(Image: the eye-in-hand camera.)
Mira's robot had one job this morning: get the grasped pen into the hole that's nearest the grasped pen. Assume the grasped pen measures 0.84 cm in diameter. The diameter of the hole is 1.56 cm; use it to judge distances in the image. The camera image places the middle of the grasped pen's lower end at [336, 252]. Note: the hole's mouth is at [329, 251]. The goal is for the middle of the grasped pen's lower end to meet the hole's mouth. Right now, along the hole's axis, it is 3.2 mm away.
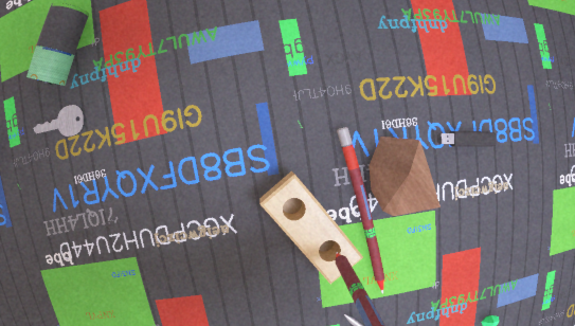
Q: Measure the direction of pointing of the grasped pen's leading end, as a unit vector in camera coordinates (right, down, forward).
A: [0.02, -0.34, 0.94]

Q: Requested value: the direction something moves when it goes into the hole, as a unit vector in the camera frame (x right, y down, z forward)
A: [0.05, -0.25, 0.97]

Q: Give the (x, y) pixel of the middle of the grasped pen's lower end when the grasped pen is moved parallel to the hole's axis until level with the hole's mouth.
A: [335, 251]

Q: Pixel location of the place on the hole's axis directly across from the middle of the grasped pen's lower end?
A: [330, 252]

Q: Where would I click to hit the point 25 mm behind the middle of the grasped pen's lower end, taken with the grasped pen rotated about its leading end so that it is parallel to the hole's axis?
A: [344, 265]

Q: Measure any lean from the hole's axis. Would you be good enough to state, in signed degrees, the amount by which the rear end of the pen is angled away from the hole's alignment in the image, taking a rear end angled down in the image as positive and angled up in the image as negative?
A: +5°

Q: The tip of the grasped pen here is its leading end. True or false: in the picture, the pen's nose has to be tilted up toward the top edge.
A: False

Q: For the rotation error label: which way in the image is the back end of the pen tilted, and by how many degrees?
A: Right, 2°
